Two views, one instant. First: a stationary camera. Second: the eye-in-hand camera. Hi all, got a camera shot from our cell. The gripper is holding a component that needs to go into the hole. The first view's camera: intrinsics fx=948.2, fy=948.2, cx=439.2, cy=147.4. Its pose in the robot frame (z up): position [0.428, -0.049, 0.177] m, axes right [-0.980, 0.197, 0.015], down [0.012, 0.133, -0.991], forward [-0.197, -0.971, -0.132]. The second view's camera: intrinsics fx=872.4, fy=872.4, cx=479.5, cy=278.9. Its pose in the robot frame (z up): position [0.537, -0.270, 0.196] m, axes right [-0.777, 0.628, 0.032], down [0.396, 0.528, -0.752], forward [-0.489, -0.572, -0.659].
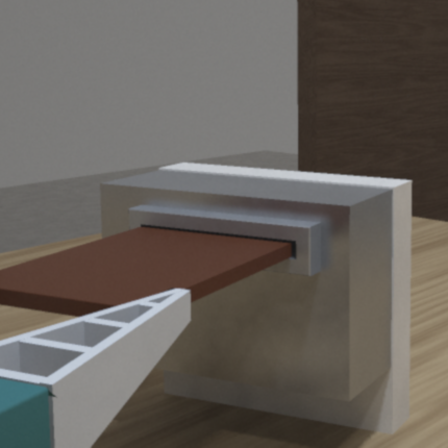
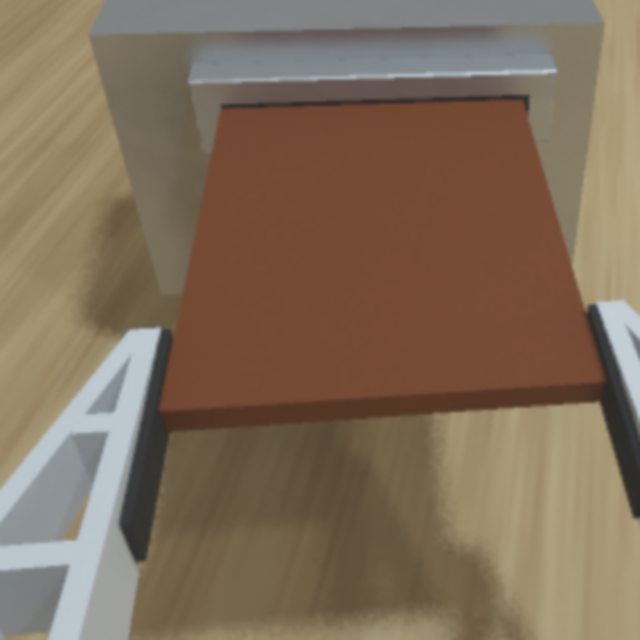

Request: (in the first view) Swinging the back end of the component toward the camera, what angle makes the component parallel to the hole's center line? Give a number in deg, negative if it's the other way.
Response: 0

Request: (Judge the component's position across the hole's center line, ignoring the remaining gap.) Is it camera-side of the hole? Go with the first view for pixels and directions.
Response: No.

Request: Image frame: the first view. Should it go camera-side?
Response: Yes.

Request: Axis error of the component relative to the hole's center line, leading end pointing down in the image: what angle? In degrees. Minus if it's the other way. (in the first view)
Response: 0

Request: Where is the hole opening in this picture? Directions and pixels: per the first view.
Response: [215, 241]

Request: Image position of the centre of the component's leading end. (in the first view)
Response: [213, 241]

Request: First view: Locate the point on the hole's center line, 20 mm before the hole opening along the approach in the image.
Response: [185, 252]

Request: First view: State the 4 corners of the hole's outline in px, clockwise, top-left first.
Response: [140, 224], [296, 240], [296, 259], [141, 241]

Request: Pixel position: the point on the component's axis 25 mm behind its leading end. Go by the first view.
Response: [174, 255]

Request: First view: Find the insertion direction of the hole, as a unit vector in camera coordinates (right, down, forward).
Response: [0.35, -0.12, 0.93]

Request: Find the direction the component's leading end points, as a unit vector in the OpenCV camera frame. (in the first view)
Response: [0.36, -0.12, 0.93]

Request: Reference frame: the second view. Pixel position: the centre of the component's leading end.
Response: [374, 114]

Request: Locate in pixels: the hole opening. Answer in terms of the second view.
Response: [378, 113]

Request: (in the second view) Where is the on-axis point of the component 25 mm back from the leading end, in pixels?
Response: [377, 175]

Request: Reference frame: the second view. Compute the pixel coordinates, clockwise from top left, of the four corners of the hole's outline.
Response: [219, 104], [530, 94], [528, 121], [224, 132]

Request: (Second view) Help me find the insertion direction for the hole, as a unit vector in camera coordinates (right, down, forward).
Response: [-0.12, -0.66, 0.74]

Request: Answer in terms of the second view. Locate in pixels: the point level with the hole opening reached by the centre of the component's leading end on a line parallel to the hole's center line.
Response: [374, 113]

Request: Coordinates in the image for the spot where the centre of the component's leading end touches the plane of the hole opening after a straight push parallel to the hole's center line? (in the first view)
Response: [213, 241]

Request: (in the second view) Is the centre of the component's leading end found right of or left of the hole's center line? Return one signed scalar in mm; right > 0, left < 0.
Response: -0.9
